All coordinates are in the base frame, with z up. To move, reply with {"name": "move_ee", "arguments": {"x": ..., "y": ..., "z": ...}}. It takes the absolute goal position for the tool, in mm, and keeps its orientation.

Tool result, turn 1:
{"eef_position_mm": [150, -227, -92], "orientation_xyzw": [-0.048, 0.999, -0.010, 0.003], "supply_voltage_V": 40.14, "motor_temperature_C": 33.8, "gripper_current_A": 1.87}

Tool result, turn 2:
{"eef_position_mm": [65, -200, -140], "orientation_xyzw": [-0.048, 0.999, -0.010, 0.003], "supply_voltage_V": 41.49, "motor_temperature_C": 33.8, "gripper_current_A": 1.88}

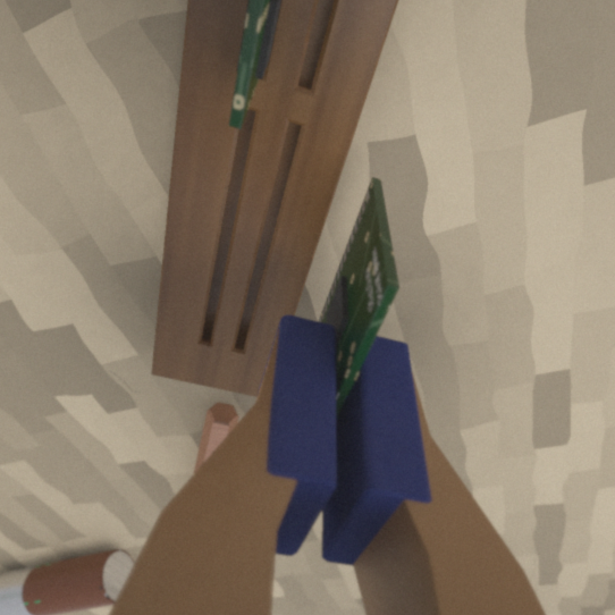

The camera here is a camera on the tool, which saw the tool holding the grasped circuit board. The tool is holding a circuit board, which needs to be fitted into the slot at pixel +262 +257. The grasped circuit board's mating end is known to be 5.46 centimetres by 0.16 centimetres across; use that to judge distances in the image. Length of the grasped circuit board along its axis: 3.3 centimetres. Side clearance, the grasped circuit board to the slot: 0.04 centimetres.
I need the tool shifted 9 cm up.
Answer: {"name": "move_ee", "arguments": {"x": 65, "y": -200, "z": -50}}
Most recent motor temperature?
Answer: 33.8 C
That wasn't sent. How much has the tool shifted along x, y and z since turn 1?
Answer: [-85, 27, -48]
